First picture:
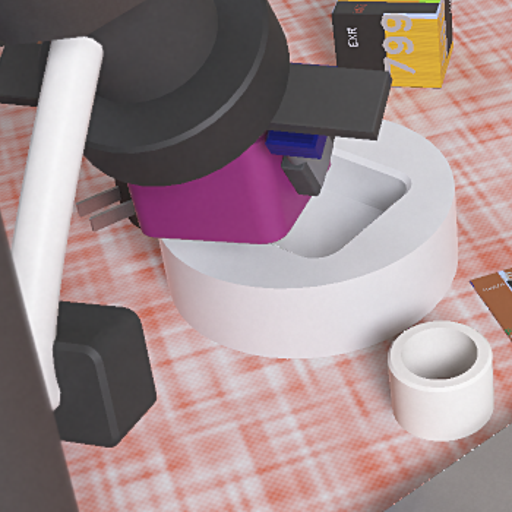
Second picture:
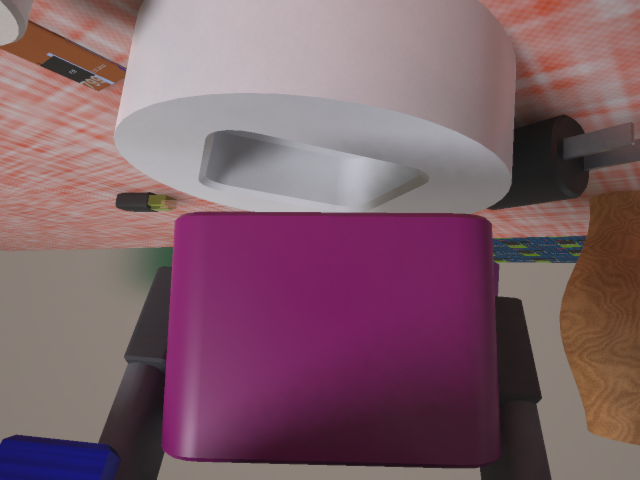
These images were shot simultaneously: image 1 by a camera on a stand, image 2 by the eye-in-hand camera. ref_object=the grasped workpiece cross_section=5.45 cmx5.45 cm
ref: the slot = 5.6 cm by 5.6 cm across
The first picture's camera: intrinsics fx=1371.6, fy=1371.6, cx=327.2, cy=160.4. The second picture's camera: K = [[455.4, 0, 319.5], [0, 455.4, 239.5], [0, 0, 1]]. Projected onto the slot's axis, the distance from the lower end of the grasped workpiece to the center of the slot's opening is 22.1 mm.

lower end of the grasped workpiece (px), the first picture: [238, 197]
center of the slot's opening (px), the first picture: [309, 195]
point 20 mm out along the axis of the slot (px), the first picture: [304, 150]
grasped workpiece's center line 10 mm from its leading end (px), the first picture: [232, 172]
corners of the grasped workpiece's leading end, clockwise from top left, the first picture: [201, 154], [334, 159], [280, 245], [136, 236]
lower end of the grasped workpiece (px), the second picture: [332, 236]
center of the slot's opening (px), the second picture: [303, 181]
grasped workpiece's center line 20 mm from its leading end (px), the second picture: [331, 330]
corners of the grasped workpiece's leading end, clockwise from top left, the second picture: [167, 211], [499, 213], [429, 252], [237, 250]
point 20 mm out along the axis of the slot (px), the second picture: [295, 246]
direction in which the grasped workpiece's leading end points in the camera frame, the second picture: [0.01, -0.99, 0.14]
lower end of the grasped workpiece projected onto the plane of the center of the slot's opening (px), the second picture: [342, 140]
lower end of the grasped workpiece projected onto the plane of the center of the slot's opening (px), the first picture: [246, 247]
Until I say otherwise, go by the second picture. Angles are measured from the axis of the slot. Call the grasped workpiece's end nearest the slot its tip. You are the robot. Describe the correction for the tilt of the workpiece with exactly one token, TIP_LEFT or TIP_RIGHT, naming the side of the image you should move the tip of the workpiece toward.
TIP_RIGHT
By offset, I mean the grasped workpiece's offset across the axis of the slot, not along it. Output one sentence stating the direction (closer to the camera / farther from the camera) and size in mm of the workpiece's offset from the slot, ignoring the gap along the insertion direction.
The workpiece is 35 mm closer to the camera.
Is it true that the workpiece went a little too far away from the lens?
No
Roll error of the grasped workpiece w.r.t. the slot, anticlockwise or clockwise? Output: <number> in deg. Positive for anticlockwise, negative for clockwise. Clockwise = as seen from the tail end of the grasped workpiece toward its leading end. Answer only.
19
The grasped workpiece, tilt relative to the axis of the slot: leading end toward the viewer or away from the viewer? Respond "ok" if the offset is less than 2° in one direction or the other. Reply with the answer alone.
ok
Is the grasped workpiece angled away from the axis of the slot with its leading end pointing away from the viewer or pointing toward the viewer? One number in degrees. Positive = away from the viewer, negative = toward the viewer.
-1
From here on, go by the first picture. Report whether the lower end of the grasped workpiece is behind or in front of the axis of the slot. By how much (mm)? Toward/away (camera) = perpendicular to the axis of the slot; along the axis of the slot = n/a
26 mm in front
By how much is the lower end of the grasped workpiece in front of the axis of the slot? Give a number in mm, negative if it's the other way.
26
